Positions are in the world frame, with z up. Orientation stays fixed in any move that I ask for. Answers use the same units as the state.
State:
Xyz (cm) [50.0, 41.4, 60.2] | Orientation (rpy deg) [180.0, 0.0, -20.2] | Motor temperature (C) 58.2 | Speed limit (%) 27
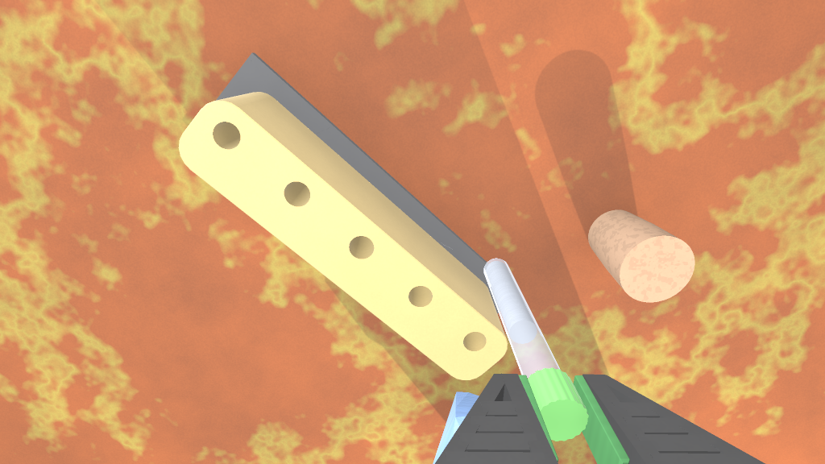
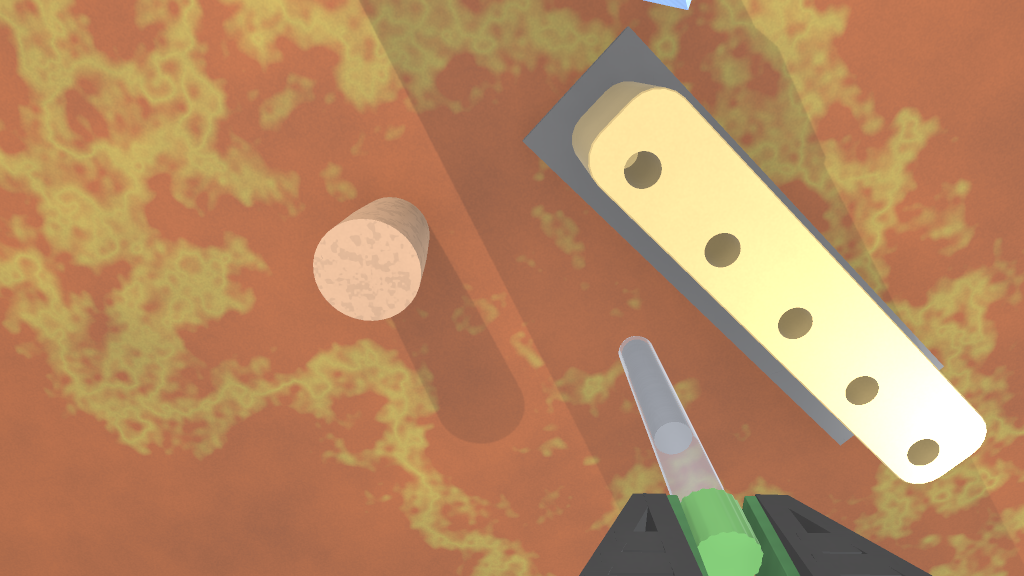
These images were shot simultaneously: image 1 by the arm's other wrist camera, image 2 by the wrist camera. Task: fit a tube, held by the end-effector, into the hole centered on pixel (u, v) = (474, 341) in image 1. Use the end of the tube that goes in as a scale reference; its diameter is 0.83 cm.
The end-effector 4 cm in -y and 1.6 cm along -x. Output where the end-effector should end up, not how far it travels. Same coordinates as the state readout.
[48.4, 37.4, 60.2]
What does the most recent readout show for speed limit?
27%
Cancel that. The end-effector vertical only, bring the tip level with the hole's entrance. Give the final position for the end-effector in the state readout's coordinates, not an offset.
[50.0, 41.4, 58.5]
